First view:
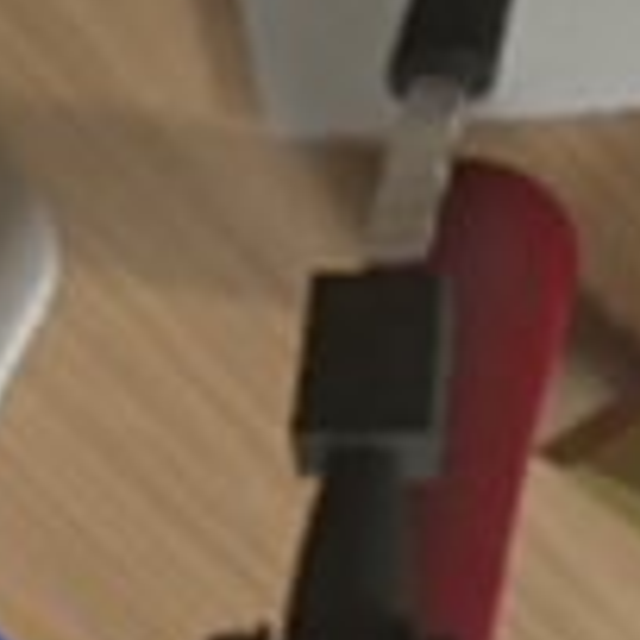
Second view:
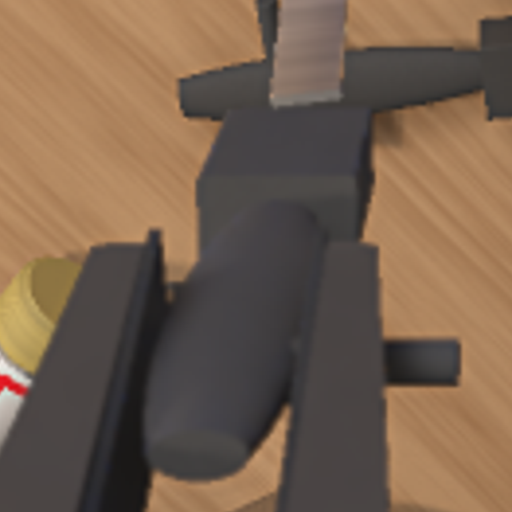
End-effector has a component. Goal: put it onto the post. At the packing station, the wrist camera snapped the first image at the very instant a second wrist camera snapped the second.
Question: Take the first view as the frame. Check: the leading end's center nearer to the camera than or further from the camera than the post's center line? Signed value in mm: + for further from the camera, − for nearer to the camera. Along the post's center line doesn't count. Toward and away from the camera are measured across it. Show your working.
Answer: The first view: leading end at (381, 292), post at (392, 254)
The second view: leading end at (301, 148), post at (305, 98)
Let g be the gap along the axis, d the offset away from the first view's camera, and s the offset to the right in the first view
s ≈ 0.0 mm
In the first view it looks 3.3 mm out along the axis: 0.52 g + 0.85 d = 3.3
In the second view it looks 3.9 mm out along the axis: 0.6 g - 0.79 d - 0.12 s = 3.9
Solving: g = 6.4 mm, d = -0.1 mm
Answer: -0.1
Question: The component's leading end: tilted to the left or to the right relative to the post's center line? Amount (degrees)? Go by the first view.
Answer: Left, 7 degrees
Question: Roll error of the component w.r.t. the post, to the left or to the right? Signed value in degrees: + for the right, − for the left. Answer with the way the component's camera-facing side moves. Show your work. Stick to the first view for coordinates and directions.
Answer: Across its leading end, its midline runs from (313, 291) to (449, 292)
Matched to the post, that would run from (315, 297) to (448, 287)
So it's rolled about 7° to the right
Answer: 7
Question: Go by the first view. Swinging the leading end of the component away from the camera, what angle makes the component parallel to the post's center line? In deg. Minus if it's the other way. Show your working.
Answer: If it were straight, the component would be seen about 33° from end-on
It's seen about 52° from end-on
Its back end leans 52 - 33 = 19° further from the camera, so its leading end points nearer to the camera
Answer: 19
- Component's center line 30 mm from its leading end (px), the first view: (347, 608)
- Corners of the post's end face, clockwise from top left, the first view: (358, 252), (423, 247), (425, 257), (360, 262)
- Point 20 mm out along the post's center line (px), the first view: (357, 383)
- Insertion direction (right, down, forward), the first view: [0.04, -0.47, 0.88]
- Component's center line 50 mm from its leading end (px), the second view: (210, 419)
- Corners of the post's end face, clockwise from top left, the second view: (269, 97), (340, 88), (342, 98), (271, 107)
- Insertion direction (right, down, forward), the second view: [-0.04, -0.47, 0.88]
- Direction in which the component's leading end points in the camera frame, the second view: [-0.01, -0.14, 0.99]
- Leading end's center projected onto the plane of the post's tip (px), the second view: (305, 98)
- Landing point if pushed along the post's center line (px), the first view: (392, 253)
